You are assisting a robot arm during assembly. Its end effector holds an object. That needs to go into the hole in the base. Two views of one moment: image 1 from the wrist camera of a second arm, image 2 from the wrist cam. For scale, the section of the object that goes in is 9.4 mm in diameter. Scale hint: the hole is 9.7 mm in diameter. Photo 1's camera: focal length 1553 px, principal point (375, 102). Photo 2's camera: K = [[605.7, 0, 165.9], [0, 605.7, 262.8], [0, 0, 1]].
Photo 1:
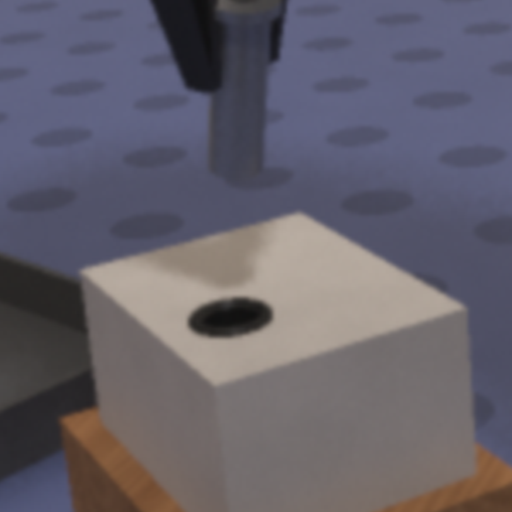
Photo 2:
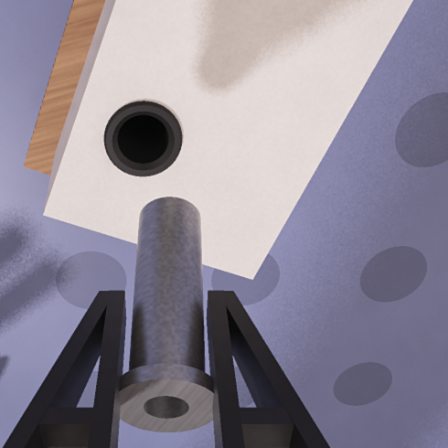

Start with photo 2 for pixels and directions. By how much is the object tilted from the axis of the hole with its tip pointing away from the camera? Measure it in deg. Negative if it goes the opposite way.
-14
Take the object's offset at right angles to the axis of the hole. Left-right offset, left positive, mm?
-2 mm
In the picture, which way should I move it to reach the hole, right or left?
left
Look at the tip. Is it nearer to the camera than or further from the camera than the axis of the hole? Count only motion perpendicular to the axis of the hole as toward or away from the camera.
further
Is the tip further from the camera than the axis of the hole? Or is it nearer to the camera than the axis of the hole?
further
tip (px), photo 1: (235, 165)
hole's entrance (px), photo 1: (230, 313)
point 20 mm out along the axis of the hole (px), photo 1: (218, 204)
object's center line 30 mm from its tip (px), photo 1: (241, 5)
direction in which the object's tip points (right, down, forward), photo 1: [-0.08, 0.87, 0.49]
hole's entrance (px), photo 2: (143, 141)
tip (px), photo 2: (170, 219)
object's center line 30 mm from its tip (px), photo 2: (166, 394)
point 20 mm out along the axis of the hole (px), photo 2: (149, 188)
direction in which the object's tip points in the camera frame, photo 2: [0.02, -0.74, 0.67]
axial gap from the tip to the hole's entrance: 26 mm
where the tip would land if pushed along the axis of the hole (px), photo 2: (158, 152)
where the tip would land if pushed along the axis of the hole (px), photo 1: (250, 310)
